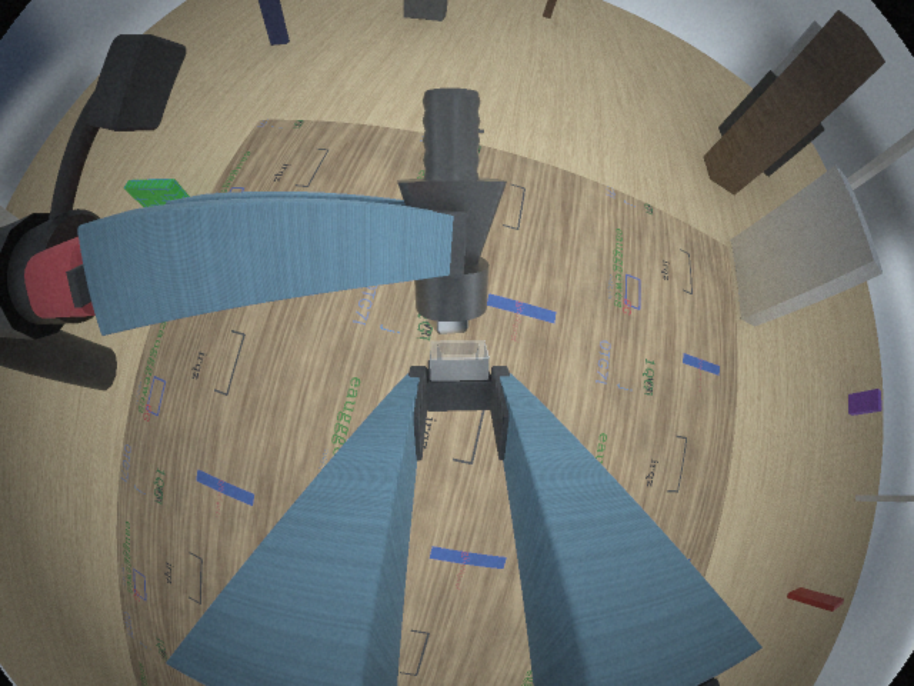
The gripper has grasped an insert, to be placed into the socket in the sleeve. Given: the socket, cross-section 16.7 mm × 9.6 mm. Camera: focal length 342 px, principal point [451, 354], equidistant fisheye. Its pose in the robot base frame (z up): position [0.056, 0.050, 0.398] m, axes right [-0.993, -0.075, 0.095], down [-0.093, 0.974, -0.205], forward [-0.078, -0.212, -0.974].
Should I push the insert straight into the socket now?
Not yet. Tilt the insert's back end 4.3 degrees further from the camera, pivoting on its tip. Roll it 7.5 degrees clockwise, as seen from its back end. Shift the insert 3 mm to the right and 7 mm further from the camera. Then slide it straight in.
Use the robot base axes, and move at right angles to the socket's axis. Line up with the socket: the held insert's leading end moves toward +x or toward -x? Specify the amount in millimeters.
-x, 3 mm
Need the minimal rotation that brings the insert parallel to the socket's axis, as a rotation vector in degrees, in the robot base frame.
[4, 0, 0]
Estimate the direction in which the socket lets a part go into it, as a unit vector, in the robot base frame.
[-0.12, 0.75, -0.65]
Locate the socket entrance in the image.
[458, 348]
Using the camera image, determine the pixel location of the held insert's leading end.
[450, 328]
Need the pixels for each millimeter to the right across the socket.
2.6
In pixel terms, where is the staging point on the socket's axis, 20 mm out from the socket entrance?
[459, 299]
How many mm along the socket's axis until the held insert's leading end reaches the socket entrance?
12 mm
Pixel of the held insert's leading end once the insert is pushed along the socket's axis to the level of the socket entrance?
[450, 357]
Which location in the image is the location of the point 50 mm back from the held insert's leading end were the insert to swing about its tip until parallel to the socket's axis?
[451, 182]
